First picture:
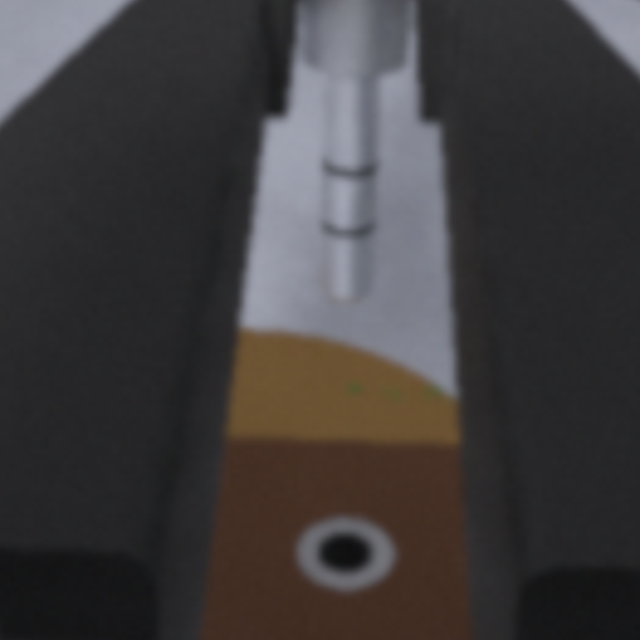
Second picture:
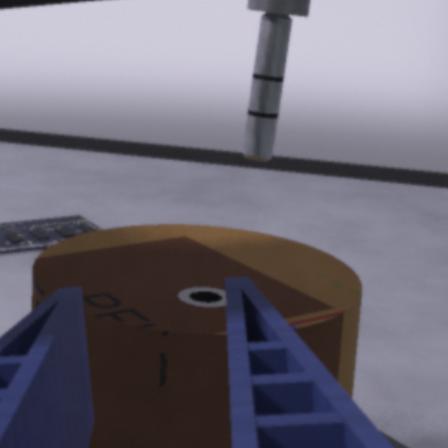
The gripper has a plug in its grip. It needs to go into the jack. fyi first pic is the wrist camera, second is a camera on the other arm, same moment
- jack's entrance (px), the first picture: [345, 552]
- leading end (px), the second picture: [256, 158]
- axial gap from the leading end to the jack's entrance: 27.8 mm
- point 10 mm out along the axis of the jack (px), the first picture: [348, 483]
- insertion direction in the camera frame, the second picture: [-0.04, 0.98, 0.21]
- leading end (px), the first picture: [345, 294]
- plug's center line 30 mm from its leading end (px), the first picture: [354, 57]

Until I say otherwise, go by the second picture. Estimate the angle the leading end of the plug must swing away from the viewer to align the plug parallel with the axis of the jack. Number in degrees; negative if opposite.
3.0

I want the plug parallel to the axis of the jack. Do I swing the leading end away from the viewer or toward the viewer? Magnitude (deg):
away, 3.0 degrees
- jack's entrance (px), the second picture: [205, 296]
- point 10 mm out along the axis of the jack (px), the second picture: [208, 250]
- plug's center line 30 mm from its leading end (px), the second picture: [277, 13]
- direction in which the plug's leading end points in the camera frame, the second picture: [-0.12, 0.98, 0.17]

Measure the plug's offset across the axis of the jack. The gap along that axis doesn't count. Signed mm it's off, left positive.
-8.7 mm

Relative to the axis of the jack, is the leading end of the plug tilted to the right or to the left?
left
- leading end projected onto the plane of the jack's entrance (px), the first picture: [339, 484]
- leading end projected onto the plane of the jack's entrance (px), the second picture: [248, 286]

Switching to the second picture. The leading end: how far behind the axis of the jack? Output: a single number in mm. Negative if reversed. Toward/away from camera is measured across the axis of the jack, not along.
8.0

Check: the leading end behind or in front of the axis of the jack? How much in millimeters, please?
behind, 8.0 mm
